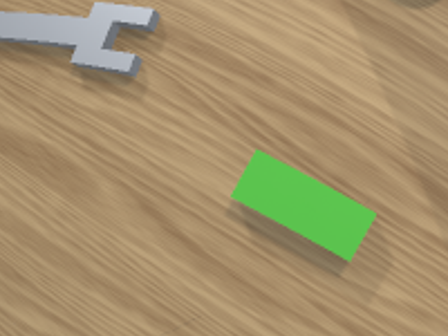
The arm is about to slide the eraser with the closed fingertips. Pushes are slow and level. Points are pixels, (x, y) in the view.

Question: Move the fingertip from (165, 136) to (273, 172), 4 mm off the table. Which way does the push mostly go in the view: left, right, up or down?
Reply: right

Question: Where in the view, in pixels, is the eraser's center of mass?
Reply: (304, 205)

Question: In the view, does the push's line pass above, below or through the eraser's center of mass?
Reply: Above it

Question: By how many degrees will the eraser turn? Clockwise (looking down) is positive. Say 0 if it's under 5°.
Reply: 12
